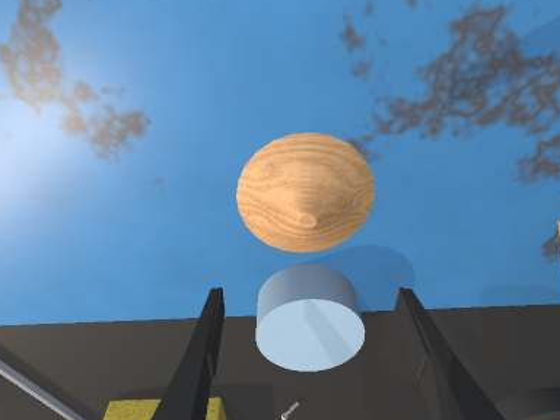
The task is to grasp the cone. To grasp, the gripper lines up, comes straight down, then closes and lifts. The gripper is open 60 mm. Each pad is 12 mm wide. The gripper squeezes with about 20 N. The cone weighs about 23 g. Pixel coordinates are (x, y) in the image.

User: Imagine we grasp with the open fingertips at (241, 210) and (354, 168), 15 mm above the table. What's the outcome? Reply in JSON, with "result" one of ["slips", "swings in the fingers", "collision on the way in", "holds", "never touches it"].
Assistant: {"result": "slips"}
